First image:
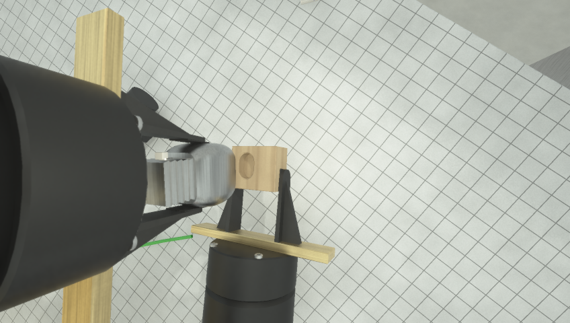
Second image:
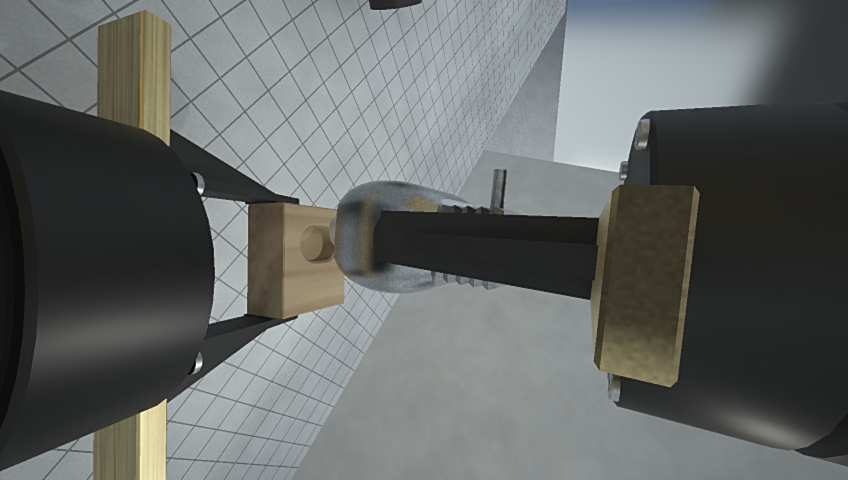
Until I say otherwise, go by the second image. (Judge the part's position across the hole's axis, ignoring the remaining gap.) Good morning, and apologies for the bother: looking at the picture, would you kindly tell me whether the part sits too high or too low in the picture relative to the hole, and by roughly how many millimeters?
Too high, by 4.4 mm
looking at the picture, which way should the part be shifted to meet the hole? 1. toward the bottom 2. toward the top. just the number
1
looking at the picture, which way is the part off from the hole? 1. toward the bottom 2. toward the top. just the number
2
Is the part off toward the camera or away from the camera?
toward the camera
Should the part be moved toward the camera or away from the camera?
away from the camera
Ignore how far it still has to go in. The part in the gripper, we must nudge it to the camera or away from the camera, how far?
Away from the camera, 2.2 mm.
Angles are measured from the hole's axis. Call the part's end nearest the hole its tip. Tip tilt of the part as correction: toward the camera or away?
As correction, the tip should be tilted 6° toward the camera.
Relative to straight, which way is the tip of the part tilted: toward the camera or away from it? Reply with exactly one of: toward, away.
away
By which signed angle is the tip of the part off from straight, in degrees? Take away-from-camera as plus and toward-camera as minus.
+6°
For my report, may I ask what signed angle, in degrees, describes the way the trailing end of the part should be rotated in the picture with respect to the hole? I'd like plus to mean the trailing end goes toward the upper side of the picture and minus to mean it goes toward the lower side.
+5°
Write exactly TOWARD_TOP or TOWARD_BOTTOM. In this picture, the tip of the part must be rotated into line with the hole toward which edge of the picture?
TOWARD_BOTTOM
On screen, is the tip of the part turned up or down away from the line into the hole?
up
